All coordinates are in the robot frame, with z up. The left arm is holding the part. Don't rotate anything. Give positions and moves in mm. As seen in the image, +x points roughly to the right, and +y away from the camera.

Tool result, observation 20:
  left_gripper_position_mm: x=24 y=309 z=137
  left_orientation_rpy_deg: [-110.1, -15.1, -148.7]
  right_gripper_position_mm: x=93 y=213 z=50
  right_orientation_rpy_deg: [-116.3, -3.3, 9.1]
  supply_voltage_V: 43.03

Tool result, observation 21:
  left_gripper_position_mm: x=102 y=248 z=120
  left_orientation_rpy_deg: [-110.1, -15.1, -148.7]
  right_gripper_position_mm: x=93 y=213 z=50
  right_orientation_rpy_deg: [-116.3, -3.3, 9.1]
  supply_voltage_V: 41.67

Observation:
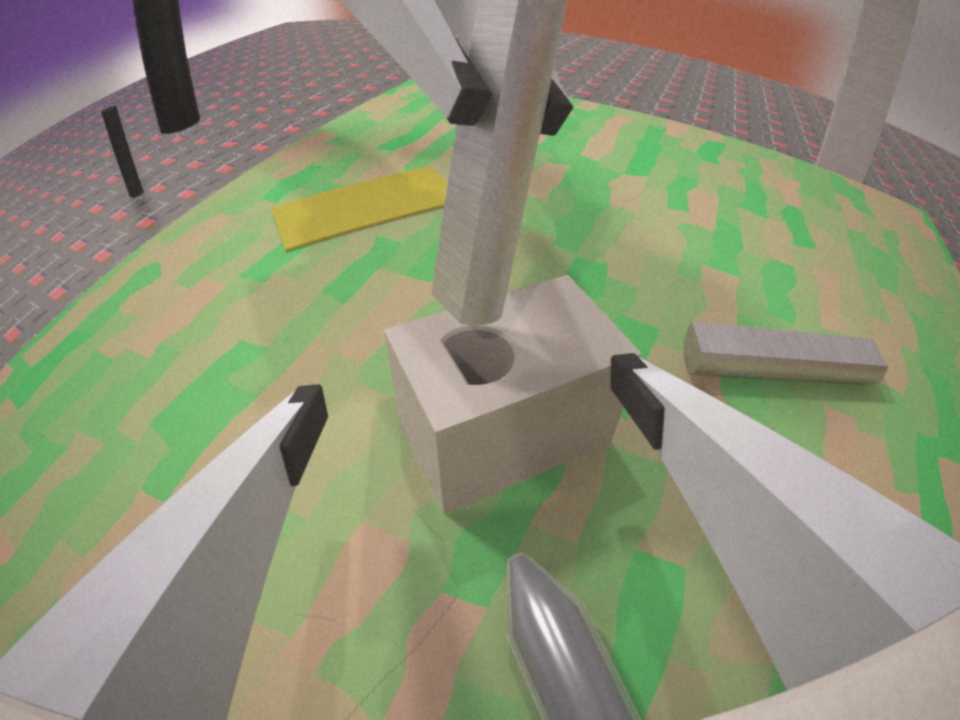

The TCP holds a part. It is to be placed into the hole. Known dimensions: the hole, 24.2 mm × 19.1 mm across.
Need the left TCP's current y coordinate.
248
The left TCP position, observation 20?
x=24 y=309 z=137
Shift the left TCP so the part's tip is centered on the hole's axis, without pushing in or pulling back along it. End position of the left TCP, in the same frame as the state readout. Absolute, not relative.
x=106 y=241 z=120
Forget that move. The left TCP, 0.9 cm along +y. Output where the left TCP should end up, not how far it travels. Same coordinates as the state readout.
x=102 y=257 z=120
